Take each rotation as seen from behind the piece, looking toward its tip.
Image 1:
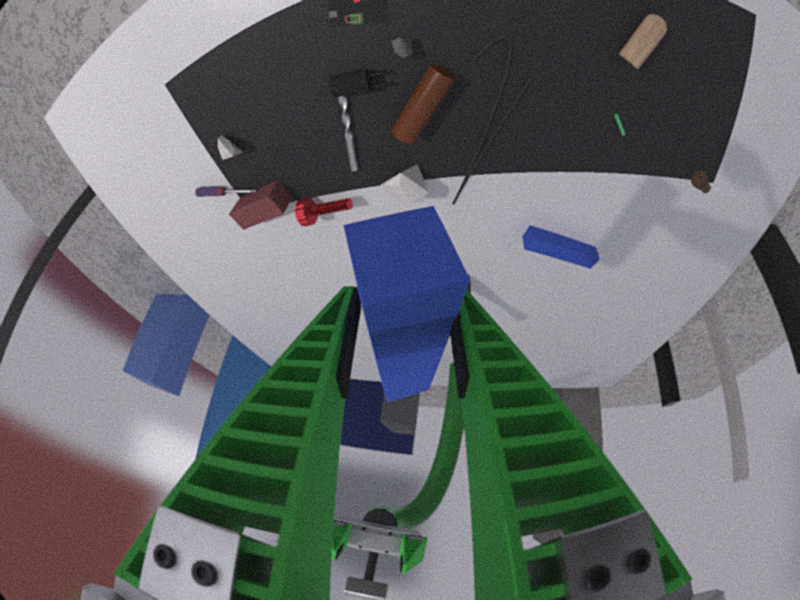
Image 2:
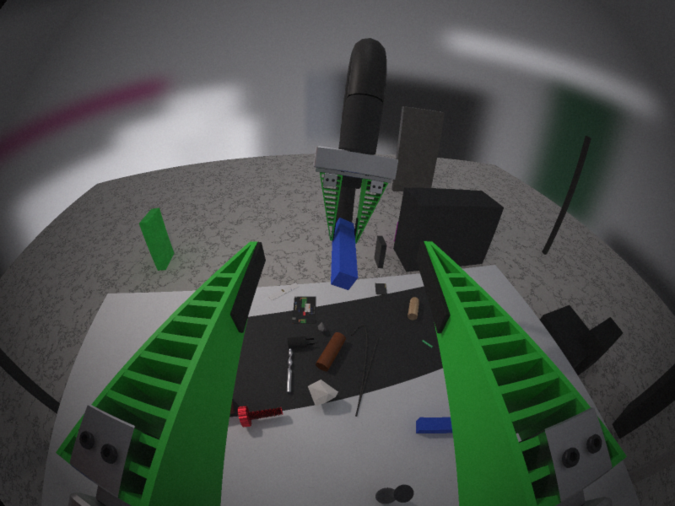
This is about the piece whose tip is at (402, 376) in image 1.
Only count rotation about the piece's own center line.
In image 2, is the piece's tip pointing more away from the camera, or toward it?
Toward
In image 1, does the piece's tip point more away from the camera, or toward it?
Away
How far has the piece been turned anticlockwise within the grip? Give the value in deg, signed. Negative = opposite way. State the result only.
17
